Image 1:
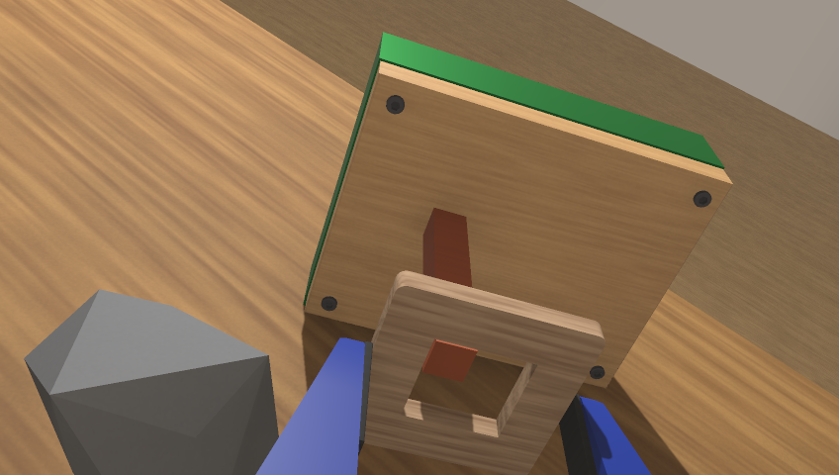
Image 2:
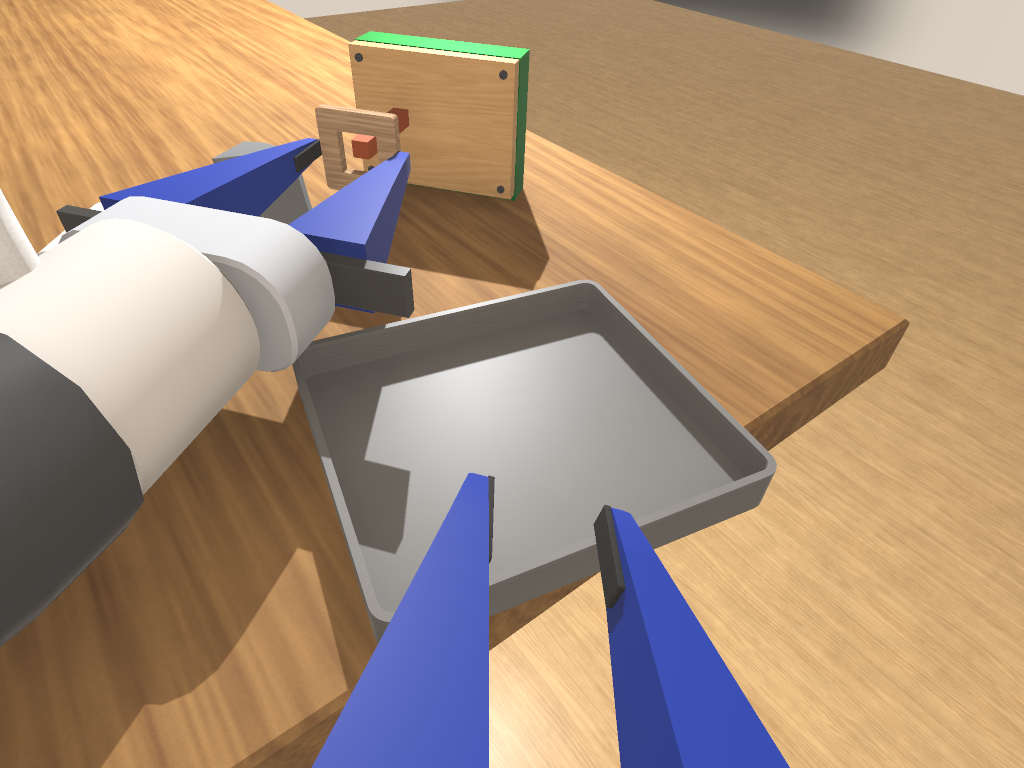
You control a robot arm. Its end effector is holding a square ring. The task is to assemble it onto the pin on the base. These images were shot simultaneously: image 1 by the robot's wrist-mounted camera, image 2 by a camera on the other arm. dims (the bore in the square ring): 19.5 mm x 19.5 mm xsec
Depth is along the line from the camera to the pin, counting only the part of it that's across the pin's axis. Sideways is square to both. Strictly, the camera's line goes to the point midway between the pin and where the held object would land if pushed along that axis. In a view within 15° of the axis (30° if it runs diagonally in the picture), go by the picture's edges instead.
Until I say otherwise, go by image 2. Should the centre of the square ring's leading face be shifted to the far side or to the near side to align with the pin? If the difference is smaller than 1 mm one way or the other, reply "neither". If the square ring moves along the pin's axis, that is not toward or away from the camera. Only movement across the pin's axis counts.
Far side
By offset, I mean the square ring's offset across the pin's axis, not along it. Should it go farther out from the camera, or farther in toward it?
Farther out from the camera, 2.8 mm.
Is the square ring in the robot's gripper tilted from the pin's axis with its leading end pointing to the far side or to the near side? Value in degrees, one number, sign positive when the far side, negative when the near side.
0
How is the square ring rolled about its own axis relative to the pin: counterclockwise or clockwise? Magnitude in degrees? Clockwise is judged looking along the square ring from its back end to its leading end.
0°
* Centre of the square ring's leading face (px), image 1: x=466, y=373
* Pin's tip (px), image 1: x=449, y=361
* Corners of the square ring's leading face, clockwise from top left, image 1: x=399, y=267, x=603, y=322, x=522, y=461, x=340, y=419
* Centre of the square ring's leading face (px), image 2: x=363, y=151
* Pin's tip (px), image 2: x=360, y=149
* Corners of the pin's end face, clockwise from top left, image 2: x=351, y=140, x=367, y=142, x=369, y=159, x=353, y=157
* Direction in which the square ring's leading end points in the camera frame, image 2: [0.27, -0.63, 0.73]
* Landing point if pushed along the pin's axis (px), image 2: x=365, y=149
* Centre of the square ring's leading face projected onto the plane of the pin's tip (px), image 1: x=465, y=362
